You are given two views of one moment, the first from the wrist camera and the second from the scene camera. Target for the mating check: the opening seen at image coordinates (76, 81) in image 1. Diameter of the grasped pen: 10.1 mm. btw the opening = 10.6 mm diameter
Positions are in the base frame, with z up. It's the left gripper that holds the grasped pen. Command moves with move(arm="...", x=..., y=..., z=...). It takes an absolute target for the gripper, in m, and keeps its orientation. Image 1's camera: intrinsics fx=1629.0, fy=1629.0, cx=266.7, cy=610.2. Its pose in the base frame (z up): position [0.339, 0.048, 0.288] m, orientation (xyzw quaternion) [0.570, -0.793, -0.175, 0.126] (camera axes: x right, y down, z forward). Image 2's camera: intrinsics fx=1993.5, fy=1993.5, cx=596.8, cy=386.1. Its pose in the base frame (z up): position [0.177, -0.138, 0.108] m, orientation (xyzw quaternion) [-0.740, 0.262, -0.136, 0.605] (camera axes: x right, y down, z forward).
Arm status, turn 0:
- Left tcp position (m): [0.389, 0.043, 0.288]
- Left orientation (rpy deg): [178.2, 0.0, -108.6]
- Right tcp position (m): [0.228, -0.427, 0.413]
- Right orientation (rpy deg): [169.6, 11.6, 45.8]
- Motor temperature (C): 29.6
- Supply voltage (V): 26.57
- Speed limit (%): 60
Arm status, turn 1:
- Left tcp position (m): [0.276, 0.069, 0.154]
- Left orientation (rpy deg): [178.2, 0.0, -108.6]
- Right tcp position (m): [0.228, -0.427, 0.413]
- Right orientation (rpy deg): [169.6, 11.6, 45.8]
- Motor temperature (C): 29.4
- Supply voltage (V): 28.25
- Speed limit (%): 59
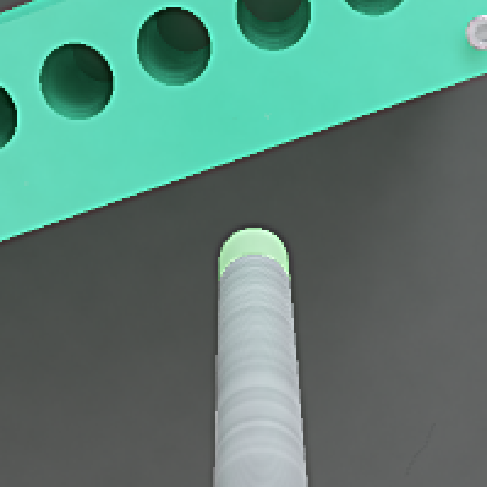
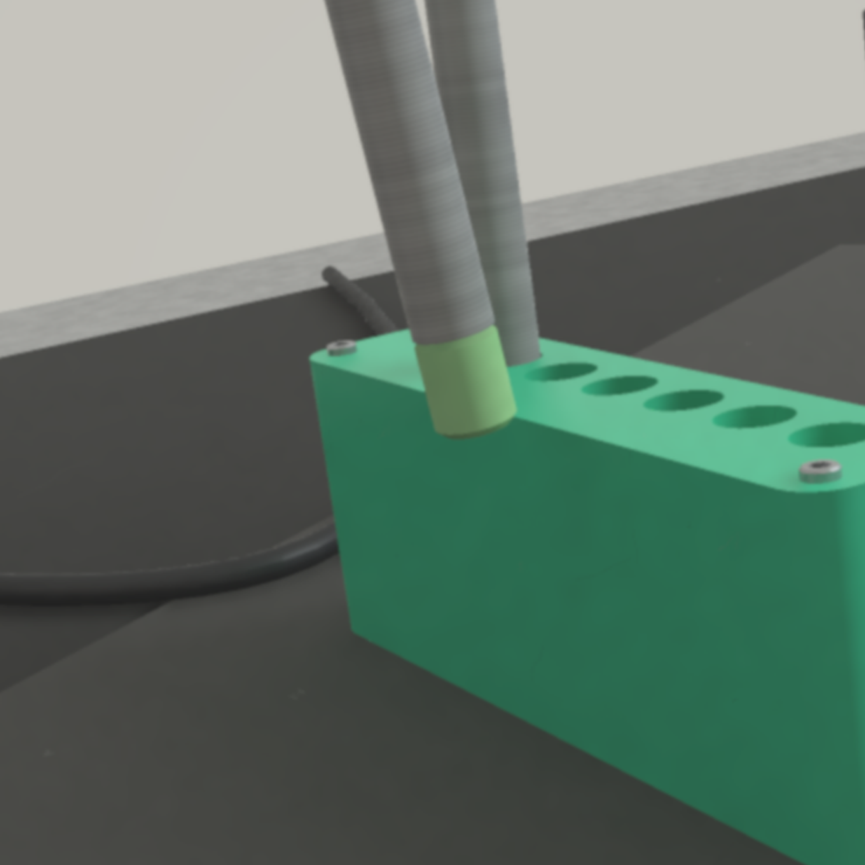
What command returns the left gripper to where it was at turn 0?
move(arm="left", x=0.389, y=0.043, z=0.288)
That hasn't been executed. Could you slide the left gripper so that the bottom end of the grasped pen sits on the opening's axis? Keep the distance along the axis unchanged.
move(arm="left", x=0.307, y=0.085, z=0.154)
